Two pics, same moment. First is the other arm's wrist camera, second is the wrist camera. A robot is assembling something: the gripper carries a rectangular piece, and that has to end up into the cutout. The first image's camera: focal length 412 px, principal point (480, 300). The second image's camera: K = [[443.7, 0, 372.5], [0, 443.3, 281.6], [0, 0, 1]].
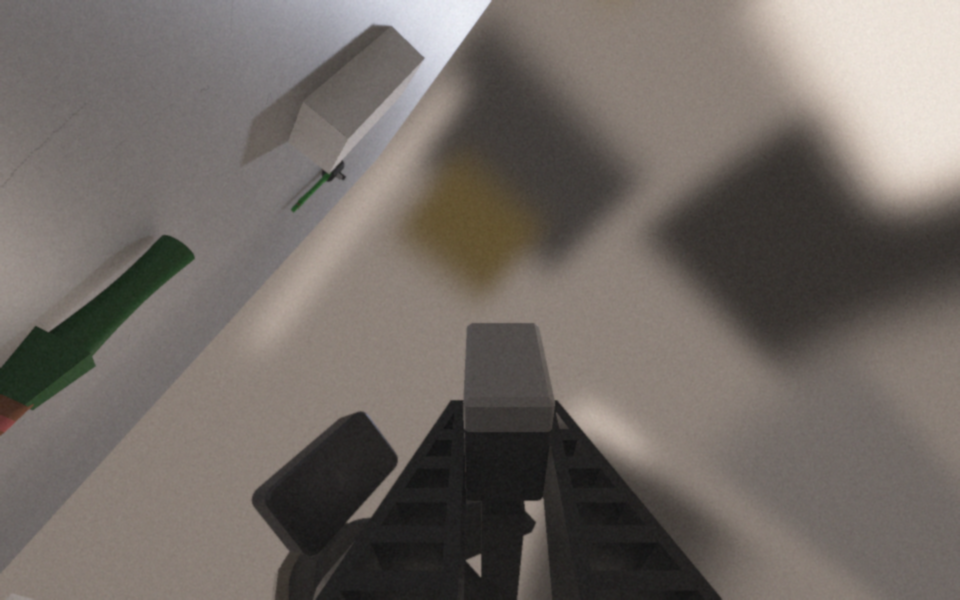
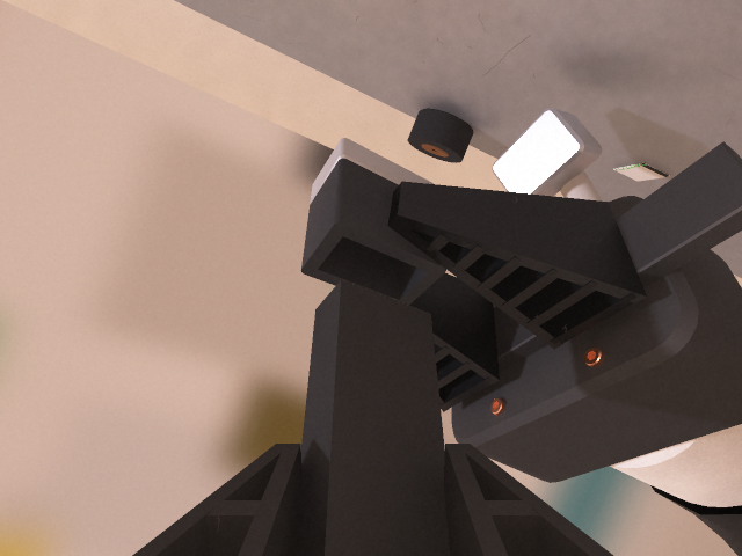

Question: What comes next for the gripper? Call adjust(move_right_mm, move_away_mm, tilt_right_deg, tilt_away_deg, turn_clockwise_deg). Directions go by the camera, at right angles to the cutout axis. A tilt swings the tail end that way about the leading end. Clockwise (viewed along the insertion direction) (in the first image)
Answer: adjust(-0.3, 0.0, 0, 0, 0)

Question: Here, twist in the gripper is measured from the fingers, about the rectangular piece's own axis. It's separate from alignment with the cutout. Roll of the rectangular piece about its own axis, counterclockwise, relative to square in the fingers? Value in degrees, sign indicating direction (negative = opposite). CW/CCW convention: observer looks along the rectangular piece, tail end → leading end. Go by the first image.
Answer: -31.2
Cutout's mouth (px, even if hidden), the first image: (501, 450)
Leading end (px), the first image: (501, 474)
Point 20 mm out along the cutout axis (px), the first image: (500, 492)
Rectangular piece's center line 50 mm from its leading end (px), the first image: (498, 560)
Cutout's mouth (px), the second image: (373, 271)
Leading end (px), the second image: (373, 307)
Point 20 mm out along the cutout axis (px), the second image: (374, 339)
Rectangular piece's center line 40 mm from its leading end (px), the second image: (373, 489)
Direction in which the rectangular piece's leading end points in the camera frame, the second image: [0.00, -0.77, 0.64]
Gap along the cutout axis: 11.1 mm
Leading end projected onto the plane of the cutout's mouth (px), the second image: (373, 271)
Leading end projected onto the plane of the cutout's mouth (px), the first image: (502, 450)

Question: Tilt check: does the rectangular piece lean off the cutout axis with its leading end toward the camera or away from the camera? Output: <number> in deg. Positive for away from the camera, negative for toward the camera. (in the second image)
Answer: 0.1
